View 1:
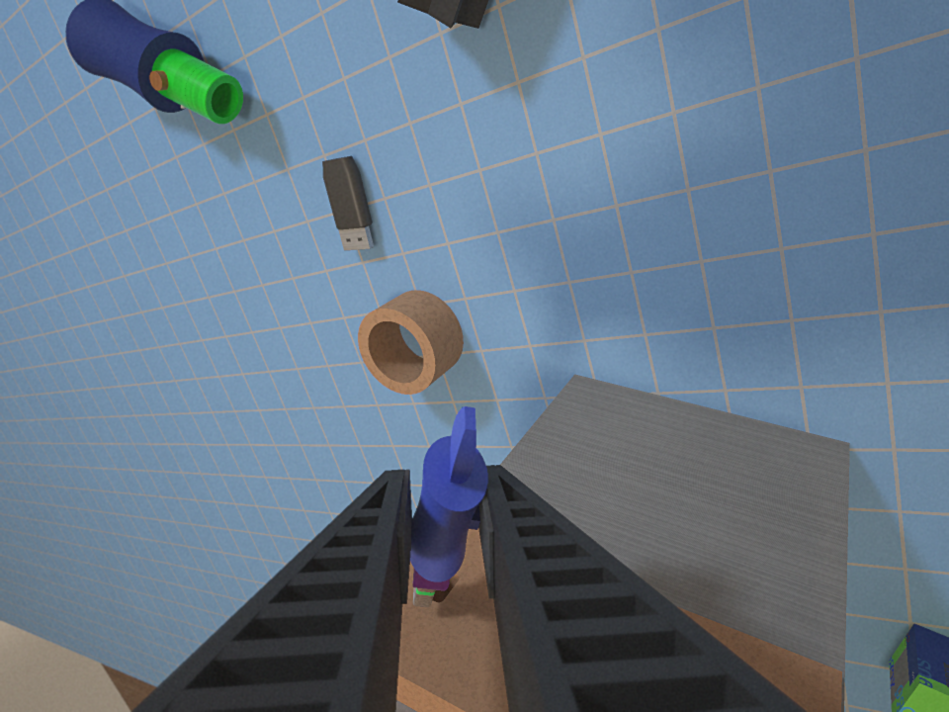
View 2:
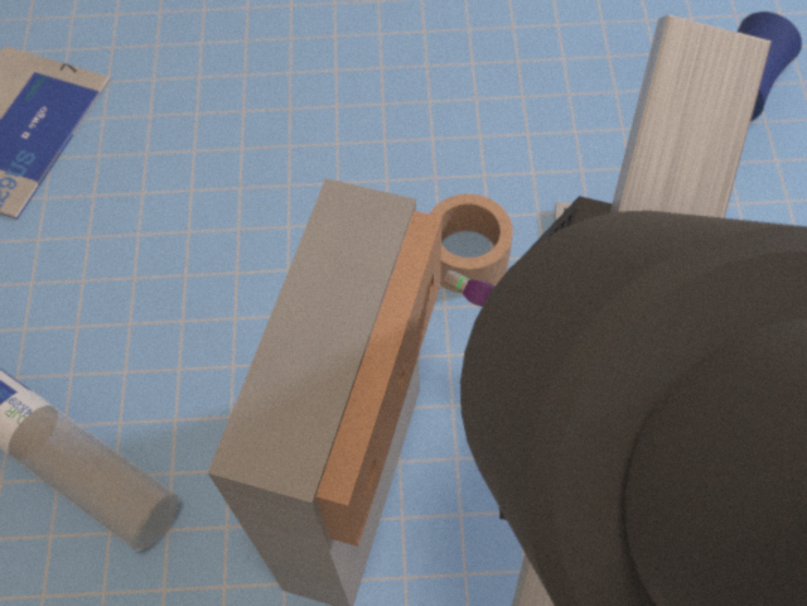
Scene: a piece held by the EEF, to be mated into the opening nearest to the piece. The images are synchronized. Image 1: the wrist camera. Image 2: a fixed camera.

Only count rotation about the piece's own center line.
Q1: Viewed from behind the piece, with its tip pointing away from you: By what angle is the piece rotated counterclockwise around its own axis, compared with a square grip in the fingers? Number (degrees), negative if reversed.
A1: -2
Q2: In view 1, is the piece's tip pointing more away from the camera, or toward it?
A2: away
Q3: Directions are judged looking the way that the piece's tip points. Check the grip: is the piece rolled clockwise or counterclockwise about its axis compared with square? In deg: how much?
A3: 2° clockwise
